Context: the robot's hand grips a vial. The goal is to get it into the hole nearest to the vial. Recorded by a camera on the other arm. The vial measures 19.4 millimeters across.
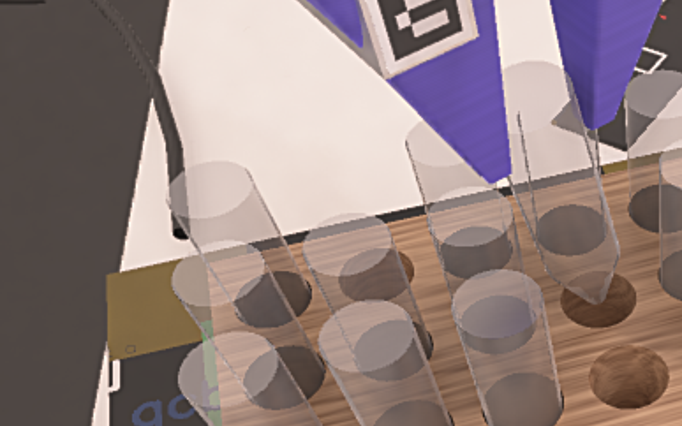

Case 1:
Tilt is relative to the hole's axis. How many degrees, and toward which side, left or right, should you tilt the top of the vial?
9 degrees, right

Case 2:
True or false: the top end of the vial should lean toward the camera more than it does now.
False

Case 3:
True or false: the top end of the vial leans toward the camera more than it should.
True
